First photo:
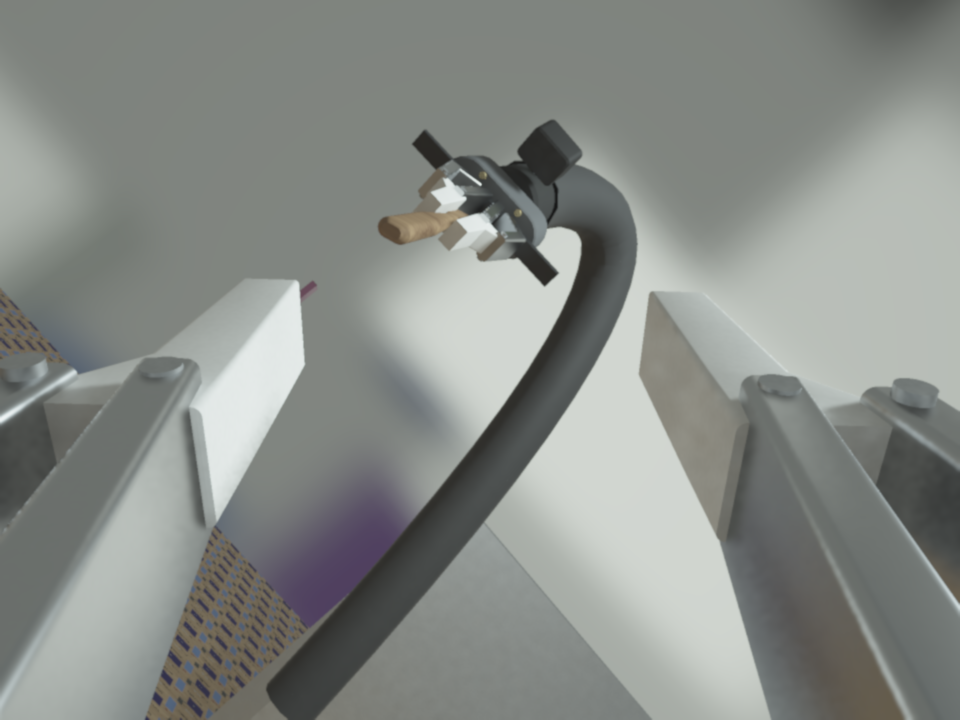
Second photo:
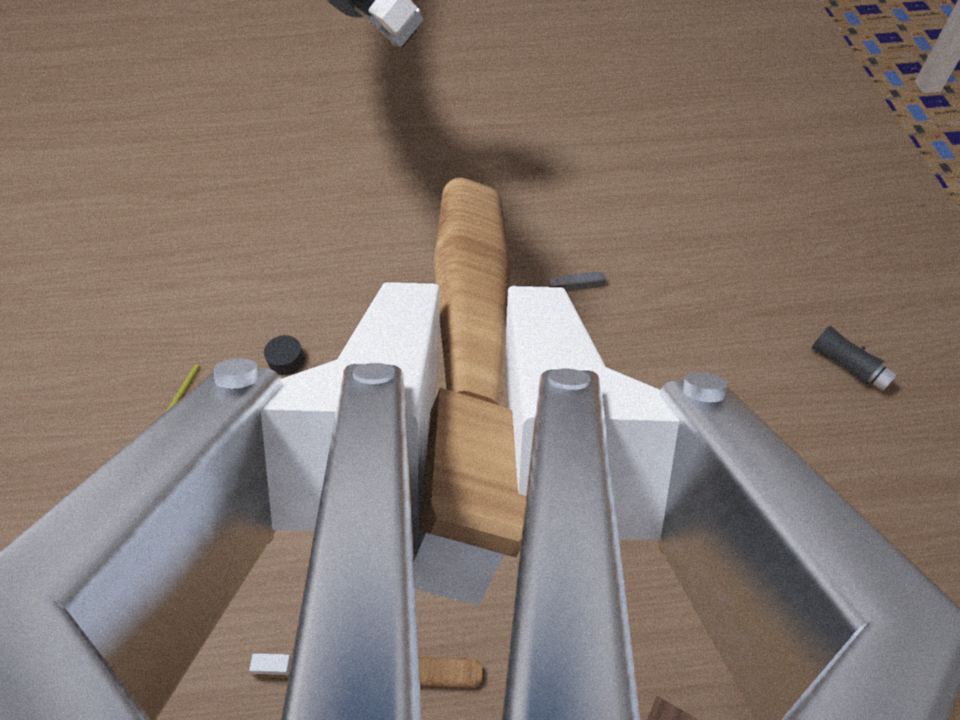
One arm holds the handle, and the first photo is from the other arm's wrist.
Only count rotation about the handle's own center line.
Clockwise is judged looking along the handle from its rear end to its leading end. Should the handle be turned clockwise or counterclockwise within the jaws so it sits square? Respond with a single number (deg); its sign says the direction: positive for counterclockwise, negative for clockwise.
19
